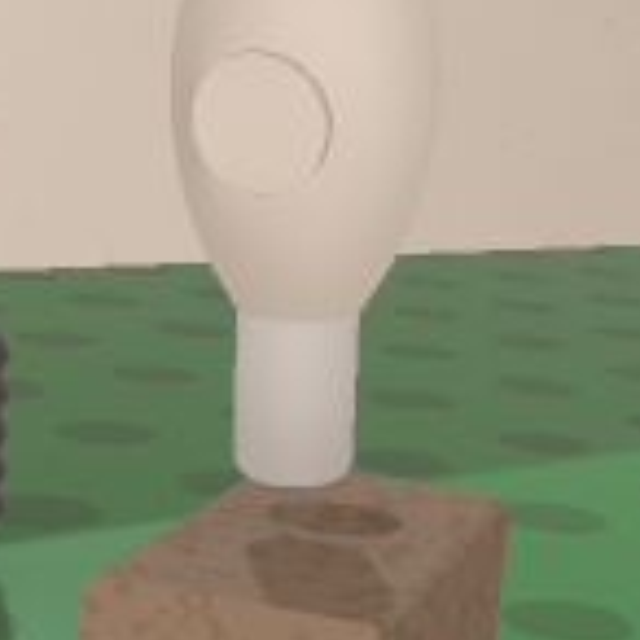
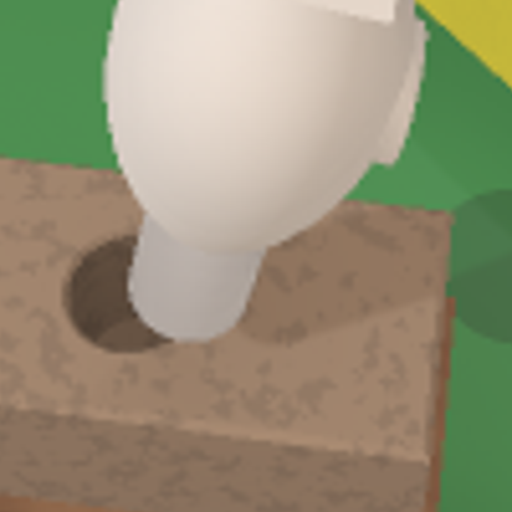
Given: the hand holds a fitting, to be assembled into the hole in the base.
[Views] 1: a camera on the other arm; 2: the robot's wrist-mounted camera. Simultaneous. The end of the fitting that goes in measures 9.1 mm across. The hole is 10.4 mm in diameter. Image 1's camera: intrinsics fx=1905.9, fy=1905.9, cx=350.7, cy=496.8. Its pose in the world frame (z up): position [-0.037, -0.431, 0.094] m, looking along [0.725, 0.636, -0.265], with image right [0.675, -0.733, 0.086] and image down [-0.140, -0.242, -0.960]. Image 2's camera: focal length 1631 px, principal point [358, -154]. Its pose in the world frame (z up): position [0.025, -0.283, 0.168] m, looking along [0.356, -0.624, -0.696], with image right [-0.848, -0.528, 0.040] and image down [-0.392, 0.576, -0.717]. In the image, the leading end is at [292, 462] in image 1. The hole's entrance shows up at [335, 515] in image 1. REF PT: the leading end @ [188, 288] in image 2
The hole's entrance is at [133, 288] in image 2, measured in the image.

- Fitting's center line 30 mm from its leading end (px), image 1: [305, 74]
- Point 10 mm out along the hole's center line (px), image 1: [346, 392]
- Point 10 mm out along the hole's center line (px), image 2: [126, 217]
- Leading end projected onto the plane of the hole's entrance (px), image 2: [190, 323]
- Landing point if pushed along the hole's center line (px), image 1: [287, 525]

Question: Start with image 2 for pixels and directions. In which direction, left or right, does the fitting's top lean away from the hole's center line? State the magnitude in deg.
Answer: Right, 10.7 degrees

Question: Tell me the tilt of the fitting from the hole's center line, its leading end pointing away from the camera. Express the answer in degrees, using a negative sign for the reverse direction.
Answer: 2.2

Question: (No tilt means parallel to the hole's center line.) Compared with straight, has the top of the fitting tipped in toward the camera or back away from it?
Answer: It has tipped 2.2 degrees in toward the camera.

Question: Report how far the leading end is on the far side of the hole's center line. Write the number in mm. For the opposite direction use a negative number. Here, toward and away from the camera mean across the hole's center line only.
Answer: -3.6

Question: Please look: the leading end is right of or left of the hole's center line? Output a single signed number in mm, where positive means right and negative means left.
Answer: 4.1

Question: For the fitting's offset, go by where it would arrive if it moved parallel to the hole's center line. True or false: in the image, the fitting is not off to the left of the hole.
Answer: True

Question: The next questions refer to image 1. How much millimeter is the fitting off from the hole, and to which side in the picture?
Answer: 3.7 mm to the left

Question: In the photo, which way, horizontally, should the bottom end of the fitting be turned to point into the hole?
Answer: Left
